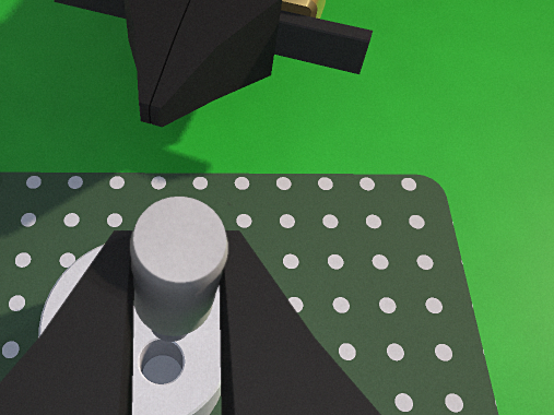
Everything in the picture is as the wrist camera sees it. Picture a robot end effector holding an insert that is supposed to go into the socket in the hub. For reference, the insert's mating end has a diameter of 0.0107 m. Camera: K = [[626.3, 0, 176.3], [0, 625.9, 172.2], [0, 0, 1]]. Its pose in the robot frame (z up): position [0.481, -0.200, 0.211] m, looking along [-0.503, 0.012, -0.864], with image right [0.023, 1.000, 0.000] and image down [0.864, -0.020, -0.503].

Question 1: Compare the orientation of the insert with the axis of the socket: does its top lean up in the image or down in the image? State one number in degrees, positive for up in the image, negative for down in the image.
-1

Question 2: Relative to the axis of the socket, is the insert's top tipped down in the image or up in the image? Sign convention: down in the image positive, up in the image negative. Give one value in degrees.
1

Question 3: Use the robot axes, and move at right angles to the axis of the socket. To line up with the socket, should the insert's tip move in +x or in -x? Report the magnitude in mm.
+x, 3 mm

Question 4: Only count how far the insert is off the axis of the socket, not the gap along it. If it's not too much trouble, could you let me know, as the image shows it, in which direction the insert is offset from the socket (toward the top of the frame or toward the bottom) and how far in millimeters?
Toward the top of the frame, 3 mm

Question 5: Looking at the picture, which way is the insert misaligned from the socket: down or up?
Up

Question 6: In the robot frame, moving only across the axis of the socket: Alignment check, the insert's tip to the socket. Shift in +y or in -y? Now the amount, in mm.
-y, 3 mm

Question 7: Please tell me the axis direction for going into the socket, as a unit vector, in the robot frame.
[0.00, 0.00, -1.00]

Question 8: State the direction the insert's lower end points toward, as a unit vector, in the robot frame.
[-0.02, -0.04, -1.00]

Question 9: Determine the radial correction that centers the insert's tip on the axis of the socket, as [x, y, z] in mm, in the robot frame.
[3.0, -2.9, 0.0]

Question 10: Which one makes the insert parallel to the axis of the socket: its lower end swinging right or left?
right

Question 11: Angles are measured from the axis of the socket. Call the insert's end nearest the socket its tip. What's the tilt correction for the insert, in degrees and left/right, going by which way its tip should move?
2° right
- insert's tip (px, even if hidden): (170, 320)
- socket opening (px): (161, 361)
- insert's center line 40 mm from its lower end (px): (177, 258)
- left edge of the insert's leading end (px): (149, 319)
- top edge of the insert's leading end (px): (170, 299)
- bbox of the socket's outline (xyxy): [139, 339, 183, 383]
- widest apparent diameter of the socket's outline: 45 px
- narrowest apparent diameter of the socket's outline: 44 px
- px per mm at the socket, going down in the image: 3.7
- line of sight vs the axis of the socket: 13°

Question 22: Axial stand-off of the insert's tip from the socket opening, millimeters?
Hard to tell when looking along the axis: about 15 to 34 mm. A look from the side would help.
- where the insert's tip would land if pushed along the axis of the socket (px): (171, 349)
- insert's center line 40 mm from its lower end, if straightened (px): (168, 255)
